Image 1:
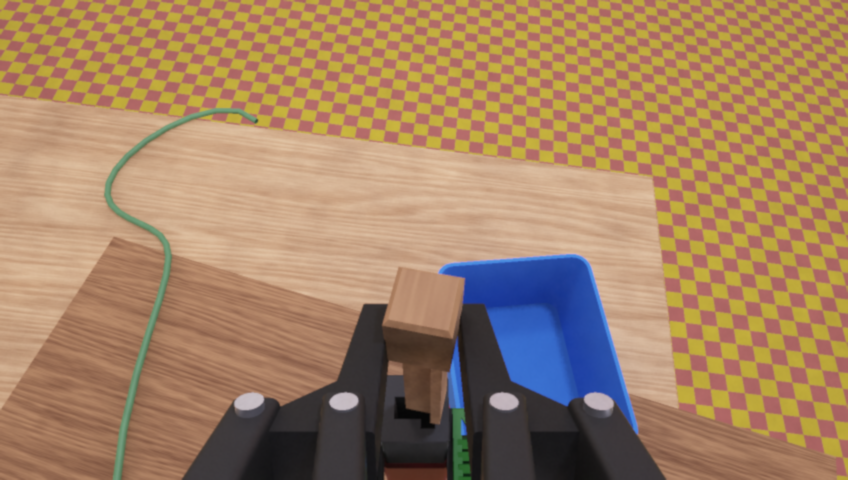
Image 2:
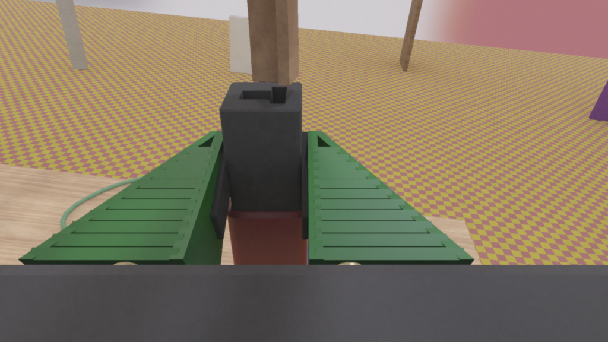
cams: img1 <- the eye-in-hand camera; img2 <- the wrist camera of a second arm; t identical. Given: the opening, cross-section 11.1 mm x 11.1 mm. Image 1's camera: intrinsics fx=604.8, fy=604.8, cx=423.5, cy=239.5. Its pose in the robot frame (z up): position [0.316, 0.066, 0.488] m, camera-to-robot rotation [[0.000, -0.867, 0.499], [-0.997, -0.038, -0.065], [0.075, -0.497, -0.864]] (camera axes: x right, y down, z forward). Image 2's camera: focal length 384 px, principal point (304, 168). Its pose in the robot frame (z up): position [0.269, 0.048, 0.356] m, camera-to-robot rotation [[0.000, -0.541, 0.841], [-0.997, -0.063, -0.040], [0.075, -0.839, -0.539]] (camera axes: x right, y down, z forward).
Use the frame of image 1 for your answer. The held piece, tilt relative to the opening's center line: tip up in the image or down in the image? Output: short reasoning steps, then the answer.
Tip at (425, 403)
50 mm back along its center line: (424, 317)
If it were straight, that would be at (426, 337)
The difference has a component of 20.3 px up in the image
At about 4.62 px/mm, that's 20.3 / 4.62 = 4.4 mm
Its back end leans asin(4.4 / 50) = 5° that way, so its tip points down in the image
So: down
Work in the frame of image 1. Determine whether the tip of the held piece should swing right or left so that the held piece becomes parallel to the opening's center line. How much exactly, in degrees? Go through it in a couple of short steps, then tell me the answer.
Tip at (425, 403)
50 mm back along its center line: (424, 317)
If it were straight, that would be at (426, 337)
The difference has a component of 1.3 px left
At about 4.93 px/mm, that's 1.3 / 4.93 = 0.3 mm
Its back end leans asin(0.3 / 50) = 0° that way
So: 0 deg
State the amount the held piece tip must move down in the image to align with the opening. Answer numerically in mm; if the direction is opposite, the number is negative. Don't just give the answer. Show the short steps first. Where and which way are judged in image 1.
Tip at (425, 403), opening at (414, 407)
Gap along the axis ≈ 3.6 mm
Pushed straight in, it lands at (425, 407)
Its miss has a component of 0.4 px up in the image
Scale that way ≈ 3.62 px/mm
Offset = 0.4 / 3.62 = 0.1 mm
So: 0.1
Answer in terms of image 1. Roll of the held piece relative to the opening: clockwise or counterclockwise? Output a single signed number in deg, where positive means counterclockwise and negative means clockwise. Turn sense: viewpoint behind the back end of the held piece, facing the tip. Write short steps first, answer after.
Across its tip, its midline runs from (408, 400) to (443, 407)
Matched to the opening, that would run from (407, 403) to (443, 403)
So it's rolled about 12° clockwise
So: -12
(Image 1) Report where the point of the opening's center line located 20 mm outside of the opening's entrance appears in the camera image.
(413, 386)
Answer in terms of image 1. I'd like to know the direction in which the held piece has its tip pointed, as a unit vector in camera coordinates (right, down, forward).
[0.01, 0.58, 0.82]
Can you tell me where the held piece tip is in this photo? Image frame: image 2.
(274, 80)
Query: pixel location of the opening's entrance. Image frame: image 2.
(263, 94)
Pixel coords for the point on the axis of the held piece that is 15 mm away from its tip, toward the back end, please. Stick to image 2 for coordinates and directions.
(272, 13)
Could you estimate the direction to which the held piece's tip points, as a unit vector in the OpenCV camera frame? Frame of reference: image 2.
[0.01, 0.89, 0.46]
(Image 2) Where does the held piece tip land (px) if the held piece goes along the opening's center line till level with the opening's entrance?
(275, 94)
